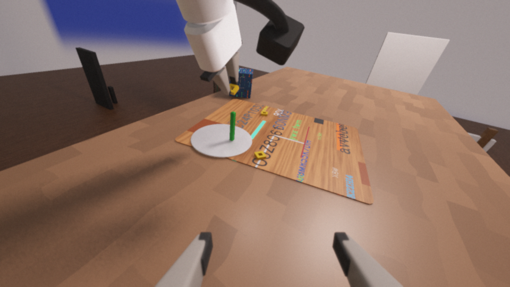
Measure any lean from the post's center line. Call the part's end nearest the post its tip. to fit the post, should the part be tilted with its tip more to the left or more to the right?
left

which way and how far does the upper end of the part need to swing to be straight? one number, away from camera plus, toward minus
+24°

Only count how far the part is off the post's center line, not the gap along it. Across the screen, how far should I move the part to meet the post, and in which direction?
2.6 mm to the right

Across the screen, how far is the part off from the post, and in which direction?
2.6 mm to the left

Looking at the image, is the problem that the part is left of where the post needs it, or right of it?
It's left of it.
